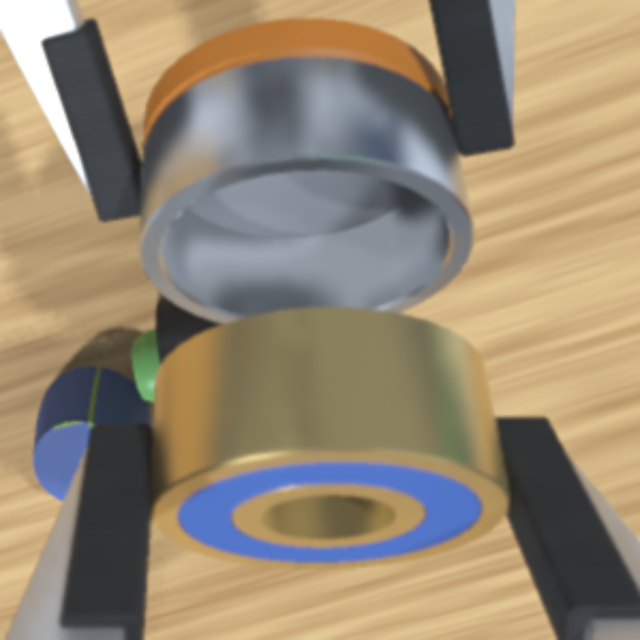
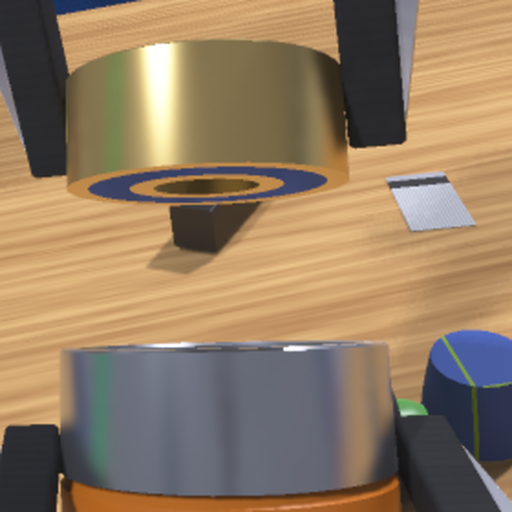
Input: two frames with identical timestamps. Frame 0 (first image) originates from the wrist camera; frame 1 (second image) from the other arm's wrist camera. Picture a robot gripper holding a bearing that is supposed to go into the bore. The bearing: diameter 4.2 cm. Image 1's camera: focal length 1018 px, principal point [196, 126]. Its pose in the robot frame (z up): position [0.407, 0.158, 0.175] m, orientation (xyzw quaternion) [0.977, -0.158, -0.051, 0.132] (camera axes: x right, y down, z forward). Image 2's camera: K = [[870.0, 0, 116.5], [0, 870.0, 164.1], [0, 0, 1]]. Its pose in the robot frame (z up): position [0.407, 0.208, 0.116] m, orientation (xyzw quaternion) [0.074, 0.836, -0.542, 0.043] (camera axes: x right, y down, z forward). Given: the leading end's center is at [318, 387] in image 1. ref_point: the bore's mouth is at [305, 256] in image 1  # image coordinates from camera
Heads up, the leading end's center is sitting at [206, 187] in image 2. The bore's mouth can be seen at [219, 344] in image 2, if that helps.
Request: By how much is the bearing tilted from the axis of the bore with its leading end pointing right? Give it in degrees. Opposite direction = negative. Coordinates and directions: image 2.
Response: -0.2

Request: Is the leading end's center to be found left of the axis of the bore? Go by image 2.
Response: Yes

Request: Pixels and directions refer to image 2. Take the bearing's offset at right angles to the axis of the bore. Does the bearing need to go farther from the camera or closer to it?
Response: Farther from the camera, by 6.5 mm.

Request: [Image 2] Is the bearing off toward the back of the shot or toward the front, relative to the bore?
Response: Toward the front

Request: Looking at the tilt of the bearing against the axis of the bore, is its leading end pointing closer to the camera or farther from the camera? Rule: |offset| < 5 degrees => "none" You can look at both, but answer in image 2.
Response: none

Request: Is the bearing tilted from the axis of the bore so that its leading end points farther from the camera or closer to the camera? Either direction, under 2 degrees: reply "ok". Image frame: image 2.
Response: ok
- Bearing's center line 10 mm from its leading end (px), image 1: [324, 464]
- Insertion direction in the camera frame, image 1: [0.00, -0.78, 0.62]
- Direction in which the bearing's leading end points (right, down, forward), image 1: [0.01, -0.78, 0.63]
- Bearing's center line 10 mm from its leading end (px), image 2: [203, 122]
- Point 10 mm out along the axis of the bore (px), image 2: [216, 279]
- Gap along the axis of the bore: 23.4 mm
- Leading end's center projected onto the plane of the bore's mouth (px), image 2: [213, 345]
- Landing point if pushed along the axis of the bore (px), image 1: [306, 232]
